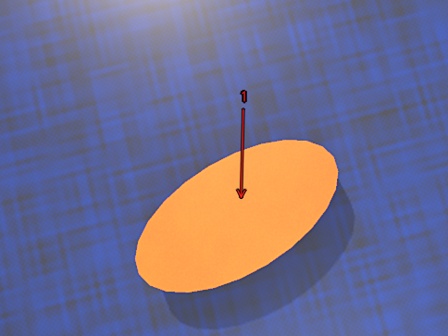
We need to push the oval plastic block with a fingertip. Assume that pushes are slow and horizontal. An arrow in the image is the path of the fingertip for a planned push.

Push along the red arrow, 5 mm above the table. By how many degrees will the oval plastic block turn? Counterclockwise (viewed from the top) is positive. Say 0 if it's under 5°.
0

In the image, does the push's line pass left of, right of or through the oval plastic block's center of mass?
Through it

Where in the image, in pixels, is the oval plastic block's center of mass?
[240, 214]

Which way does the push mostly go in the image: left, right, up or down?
down

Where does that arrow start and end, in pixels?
From [243, 109] to [241, 197]
